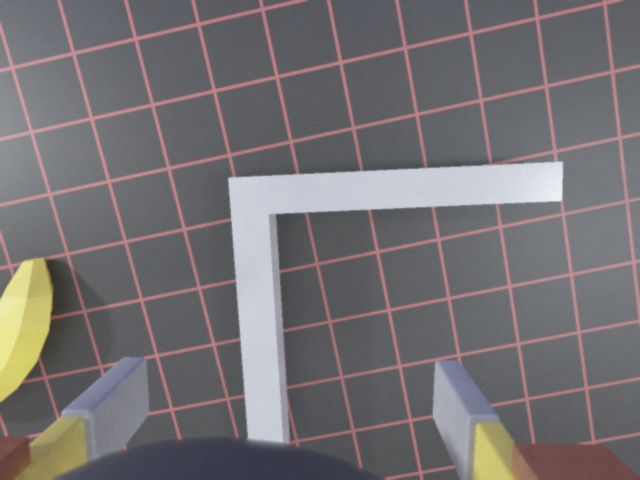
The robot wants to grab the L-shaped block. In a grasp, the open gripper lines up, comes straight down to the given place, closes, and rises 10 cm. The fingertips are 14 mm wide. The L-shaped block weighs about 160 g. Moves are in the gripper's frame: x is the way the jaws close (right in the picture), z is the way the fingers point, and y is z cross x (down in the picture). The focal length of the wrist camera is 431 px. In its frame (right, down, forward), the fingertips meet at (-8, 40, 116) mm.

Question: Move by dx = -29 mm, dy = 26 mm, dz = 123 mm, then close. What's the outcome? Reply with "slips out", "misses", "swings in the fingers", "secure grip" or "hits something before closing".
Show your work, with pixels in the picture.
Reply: Open fingertips: (189, 325) and (326, 326)
Their height above the table: 17 mm
Way in: clear.
The fingers overlap it by 12 mm from their tips.
Width at the pads: 19 mm
Once gripped, the pads press on it head-on.
Weight: about 160 g
Center of mass: (329, 259), 53 mm horizontally from the middle of where it's gripped
The pads can hold that.
Answer: secure grip

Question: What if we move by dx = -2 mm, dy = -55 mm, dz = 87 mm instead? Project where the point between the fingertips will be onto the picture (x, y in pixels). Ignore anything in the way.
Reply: (302, 181)

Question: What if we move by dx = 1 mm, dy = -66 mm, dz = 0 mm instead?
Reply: (291, 137)

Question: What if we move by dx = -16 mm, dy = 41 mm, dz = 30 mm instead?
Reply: (253, 454)

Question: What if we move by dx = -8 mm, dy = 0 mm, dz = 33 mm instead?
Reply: (276, 341)

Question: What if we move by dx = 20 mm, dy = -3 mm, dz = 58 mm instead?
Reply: (353, 312)

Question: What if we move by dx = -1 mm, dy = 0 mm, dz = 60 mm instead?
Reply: (301, 316)

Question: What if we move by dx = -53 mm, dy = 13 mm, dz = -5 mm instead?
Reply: (90, 442)

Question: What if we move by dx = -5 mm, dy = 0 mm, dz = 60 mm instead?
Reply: (291, 316)
